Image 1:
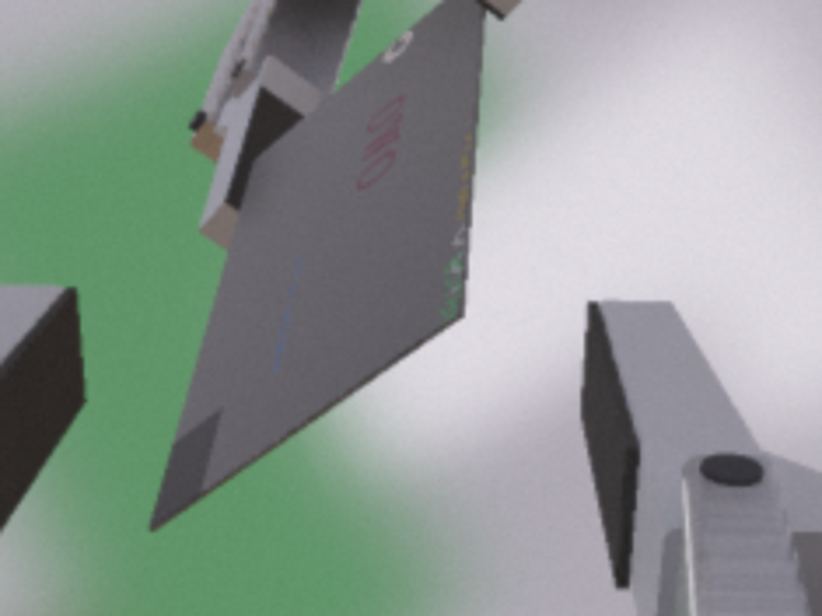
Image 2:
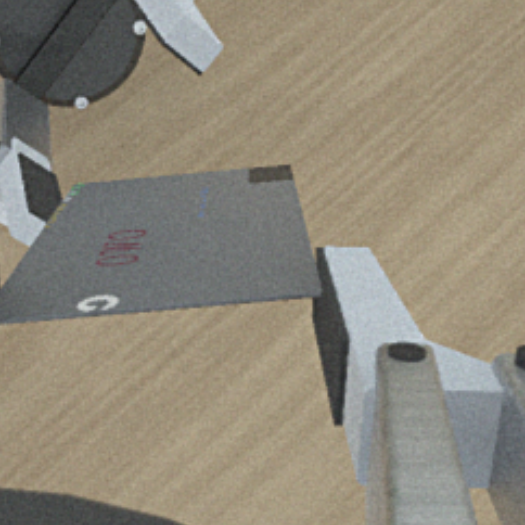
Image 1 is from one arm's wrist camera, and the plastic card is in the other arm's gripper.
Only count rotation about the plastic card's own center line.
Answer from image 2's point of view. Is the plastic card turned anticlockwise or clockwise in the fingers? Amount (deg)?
6.8° anticlockwise
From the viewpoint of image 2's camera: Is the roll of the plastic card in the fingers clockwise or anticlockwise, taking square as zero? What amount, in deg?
6.8° anticlockwise
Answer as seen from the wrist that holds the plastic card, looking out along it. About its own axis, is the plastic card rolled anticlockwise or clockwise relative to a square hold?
Anticlockwise
